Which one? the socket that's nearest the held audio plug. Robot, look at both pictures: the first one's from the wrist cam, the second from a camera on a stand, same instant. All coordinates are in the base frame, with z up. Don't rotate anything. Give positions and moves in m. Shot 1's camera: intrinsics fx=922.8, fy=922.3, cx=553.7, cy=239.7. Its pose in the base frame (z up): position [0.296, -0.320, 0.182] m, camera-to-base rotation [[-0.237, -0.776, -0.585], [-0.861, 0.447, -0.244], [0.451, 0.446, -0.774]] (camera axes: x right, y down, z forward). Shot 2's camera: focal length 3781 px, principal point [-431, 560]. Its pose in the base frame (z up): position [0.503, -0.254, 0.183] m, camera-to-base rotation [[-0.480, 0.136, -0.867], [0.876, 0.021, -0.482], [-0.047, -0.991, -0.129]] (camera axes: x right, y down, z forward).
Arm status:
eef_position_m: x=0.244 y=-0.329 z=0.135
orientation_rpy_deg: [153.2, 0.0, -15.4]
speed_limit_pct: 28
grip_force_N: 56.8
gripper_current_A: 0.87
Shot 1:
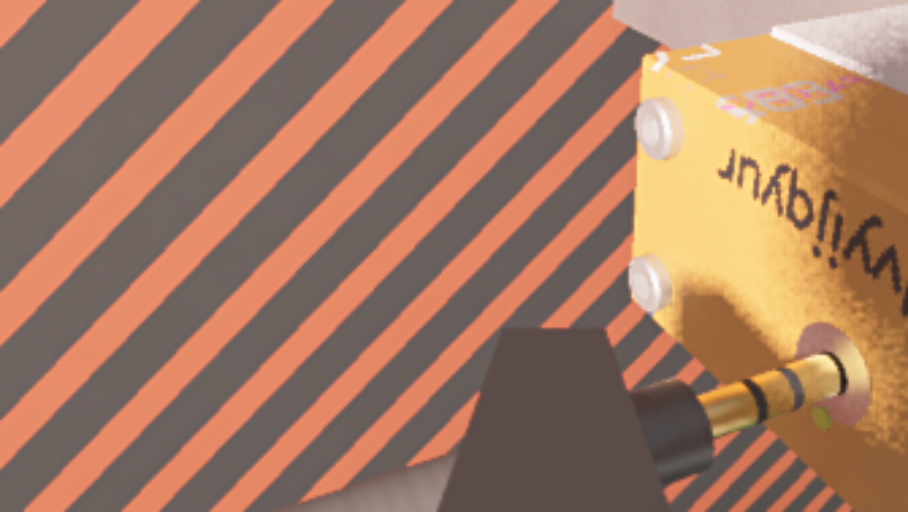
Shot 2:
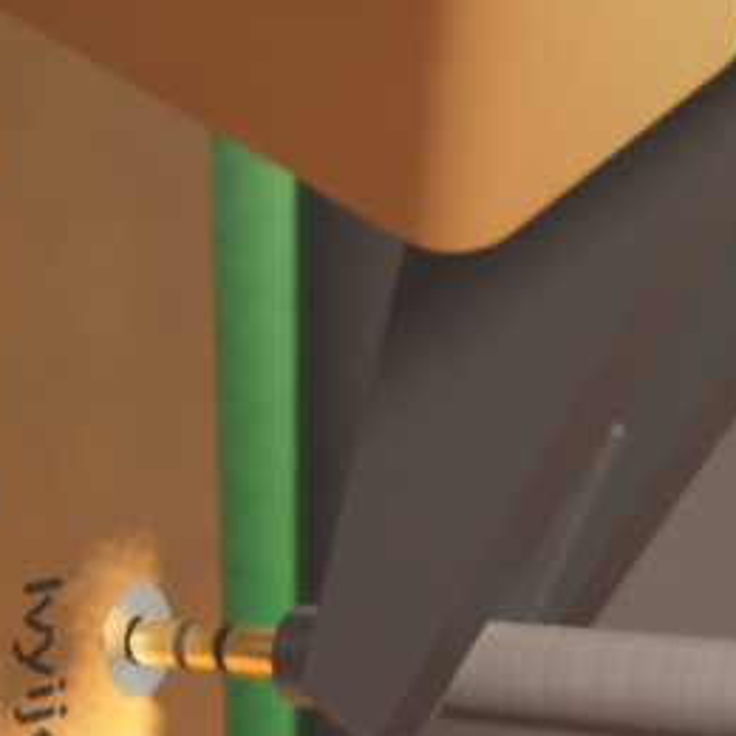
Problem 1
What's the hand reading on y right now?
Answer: -0.329 m
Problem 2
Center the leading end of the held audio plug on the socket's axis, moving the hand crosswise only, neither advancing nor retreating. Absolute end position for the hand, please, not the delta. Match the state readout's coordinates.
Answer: x=0.244 y=-0.329 z=0.135
